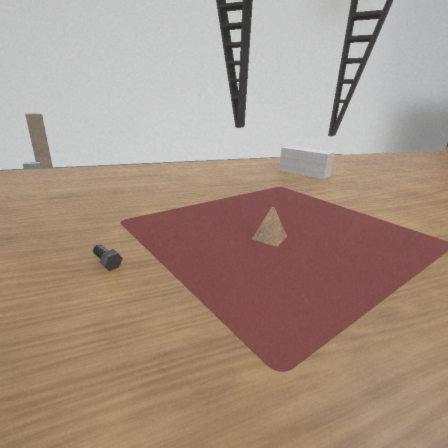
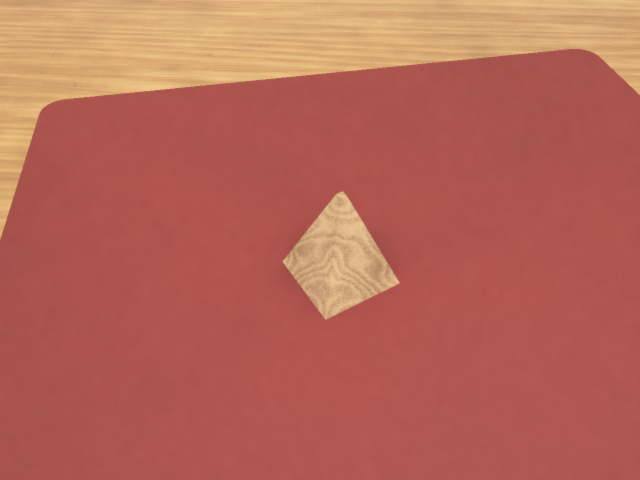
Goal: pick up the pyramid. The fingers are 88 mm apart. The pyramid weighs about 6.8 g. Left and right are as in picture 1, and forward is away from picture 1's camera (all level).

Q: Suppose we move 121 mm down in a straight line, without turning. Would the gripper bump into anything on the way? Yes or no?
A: Yes
